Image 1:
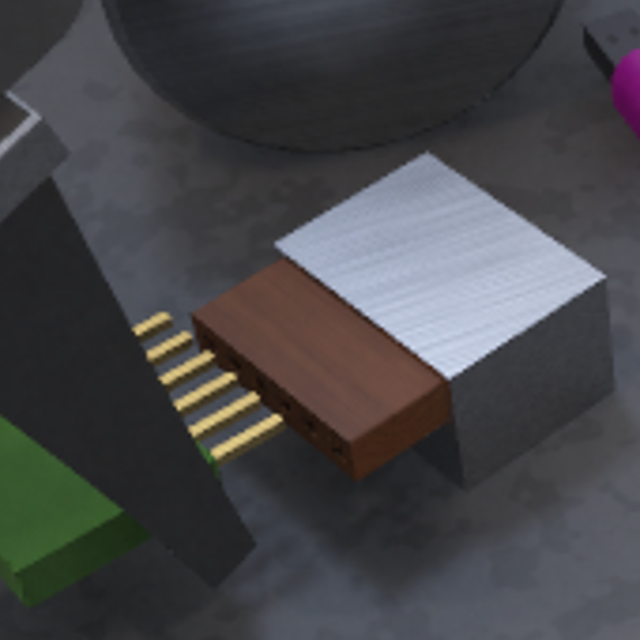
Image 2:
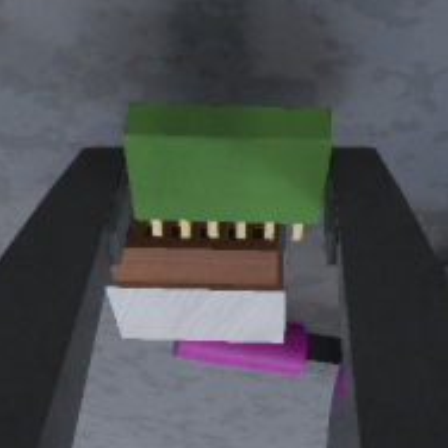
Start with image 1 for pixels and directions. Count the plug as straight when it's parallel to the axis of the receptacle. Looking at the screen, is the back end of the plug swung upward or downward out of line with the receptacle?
upward

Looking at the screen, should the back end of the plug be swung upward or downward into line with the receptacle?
downward

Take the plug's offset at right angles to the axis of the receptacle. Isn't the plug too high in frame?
Yes

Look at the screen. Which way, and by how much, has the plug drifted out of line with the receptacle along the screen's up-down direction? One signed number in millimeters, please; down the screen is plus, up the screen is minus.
-5.9 mm

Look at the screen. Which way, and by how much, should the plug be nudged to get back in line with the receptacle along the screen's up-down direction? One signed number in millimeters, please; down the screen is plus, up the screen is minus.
+5.9 mm

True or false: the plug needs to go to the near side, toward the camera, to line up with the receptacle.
True
